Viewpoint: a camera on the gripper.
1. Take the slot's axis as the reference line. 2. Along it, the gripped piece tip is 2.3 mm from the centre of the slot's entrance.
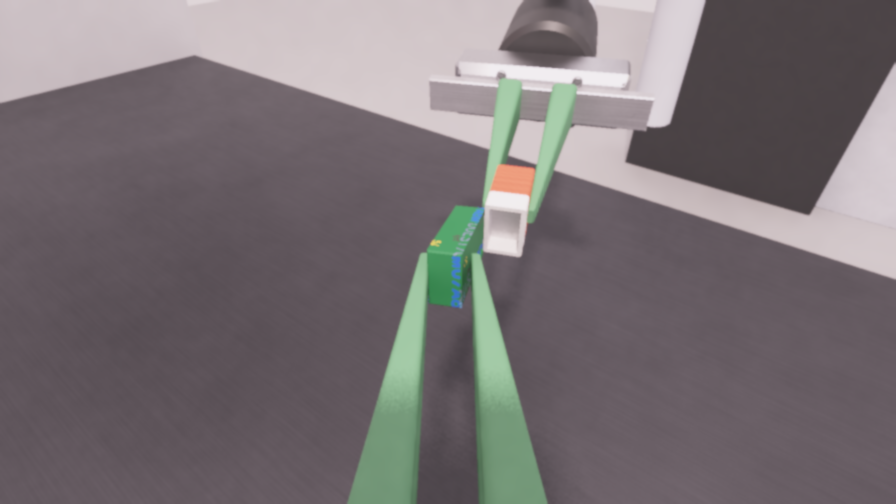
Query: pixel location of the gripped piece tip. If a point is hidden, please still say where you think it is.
(470, 230)

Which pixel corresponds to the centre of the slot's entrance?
(503, 231)

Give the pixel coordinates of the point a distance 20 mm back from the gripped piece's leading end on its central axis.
(456, 256)

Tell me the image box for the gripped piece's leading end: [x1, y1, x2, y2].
[457, 206, 483, 252]

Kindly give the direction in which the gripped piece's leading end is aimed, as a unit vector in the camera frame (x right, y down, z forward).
[0.24, -0.42, 0.87]

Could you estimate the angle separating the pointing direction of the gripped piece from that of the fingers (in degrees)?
18

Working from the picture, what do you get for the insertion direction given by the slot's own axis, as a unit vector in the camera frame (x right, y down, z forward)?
[0.24, -0.66, 0.71]

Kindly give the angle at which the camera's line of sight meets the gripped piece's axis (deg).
26

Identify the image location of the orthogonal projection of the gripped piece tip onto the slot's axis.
(502, 236)

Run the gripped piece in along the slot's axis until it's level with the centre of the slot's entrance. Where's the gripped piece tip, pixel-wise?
(471, 225)

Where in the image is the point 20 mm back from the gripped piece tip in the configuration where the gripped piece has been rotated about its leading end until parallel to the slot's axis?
(455, 272)

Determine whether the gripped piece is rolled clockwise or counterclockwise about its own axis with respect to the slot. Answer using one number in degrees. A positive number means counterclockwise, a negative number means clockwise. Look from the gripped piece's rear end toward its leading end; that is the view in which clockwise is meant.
3

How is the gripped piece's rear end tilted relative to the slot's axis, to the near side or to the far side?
Near side

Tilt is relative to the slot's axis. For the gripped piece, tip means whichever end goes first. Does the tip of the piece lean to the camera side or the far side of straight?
It leans to the far side, by 16°.
